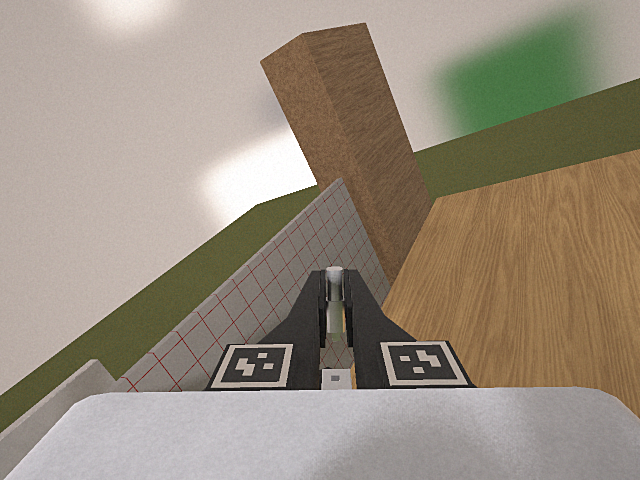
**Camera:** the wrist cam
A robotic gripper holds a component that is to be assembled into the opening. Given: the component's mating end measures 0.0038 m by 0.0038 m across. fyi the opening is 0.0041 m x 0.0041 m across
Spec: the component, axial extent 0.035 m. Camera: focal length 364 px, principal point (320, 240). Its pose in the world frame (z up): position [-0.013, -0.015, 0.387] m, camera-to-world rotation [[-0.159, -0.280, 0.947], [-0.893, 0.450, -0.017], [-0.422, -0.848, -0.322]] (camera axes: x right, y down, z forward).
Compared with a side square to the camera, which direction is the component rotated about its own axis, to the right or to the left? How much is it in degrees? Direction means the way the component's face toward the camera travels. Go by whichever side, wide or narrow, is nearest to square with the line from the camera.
Hard to tell from this view: probably between 11.0 degrees left and 34.0 degrees right. I'd look again from closer, or from another side.
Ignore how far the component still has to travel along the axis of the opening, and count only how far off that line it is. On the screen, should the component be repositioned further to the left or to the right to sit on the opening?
It should be repositioned further to the left.
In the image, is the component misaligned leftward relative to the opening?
No
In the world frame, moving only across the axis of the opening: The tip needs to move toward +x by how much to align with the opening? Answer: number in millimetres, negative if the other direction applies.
1.0
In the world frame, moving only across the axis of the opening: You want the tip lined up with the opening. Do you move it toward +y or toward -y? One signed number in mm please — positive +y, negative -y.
0.7
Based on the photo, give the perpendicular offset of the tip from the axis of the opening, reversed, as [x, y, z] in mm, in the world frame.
[1.0, 0.7, 0.3]
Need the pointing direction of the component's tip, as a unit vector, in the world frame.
[0.00, 0.39, -0.92]
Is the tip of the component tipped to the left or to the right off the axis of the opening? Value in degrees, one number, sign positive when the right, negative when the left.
0.0
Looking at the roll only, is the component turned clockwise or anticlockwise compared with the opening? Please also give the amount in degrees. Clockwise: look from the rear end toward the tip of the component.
Hard to tell from this view: somewhere between 26.0 degrees clockwise and 20.0 degrees anticlockwise. I'd look again from closer, or from another side.
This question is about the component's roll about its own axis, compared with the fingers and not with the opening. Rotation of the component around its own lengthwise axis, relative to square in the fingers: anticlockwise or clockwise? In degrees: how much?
Hard to tell from this view: probably between 16.0 degrees clockwise and 29.0 degrees anticlockwise. I'd look again from closer, or from another side.
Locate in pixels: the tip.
(336, 339)
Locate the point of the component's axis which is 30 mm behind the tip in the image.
(334, 279)
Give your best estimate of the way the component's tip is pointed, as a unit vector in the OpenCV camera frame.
[0.04, 0.96, 0.29]
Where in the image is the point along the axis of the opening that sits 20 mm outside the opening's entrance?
(334, 342)
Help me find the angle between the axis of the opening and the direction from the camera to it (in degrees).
52.3 degrees
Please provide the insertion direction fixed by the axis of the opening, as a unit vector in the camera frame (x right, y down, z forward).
[0.04, 0.96, 0.29]
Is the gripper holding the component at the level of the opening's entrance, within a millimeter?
No
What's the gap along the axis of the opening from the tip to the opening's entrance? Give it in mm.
22.1 mm
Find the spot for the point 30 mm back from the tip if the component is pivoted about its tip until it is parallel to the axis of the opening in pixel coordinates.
(334, 279)
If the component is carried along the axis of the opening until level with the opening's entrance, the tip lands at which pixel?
(337, 379)
